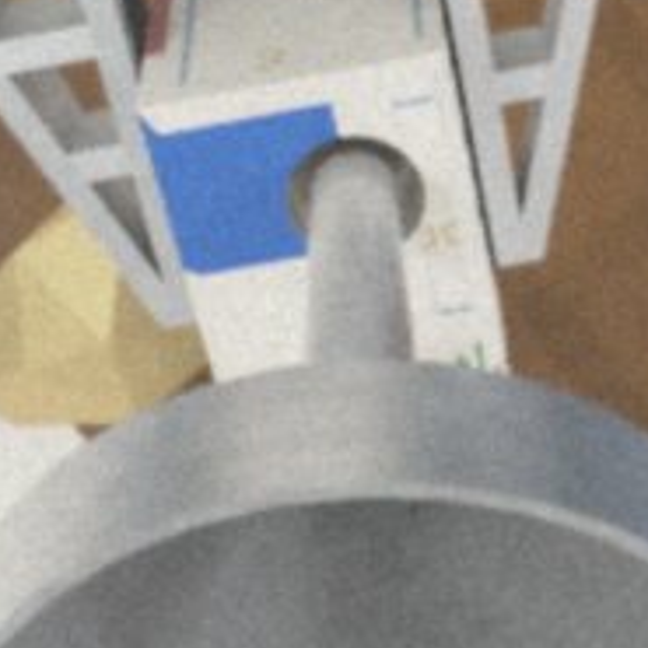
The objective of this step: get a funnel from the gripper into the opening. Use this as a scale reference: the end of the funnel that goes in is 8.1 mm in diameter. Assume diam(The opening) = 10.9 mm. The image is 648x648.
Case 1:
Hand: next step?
It's lined up and straight, so push it straight in.
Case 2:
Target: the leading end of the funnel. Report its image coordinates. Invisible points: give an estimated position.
(354, 189)
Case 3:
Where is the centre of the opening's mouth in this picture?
(355, 199)
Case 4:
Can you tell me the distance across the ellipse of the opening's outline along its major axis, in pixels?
140
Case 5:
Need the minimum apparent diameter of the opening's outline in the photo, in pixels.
125
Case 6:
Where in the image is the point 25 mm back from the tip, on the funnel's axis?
(359, 363)
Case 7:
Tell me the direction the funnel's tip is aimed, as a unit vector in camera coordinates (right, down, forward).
[-0.05, -0.60, 0.80]
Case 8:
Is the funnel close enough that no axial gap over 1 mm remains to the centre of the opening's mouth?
Yes
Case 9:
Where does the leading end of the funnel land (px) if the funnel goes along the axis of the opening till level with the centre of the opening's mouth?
(354, 188)
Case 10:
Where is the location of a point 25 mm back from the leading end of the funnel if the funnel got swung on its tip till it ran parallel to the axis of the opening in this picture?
(359, 363)
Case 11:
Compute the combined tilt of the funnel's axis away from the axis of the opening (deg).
0
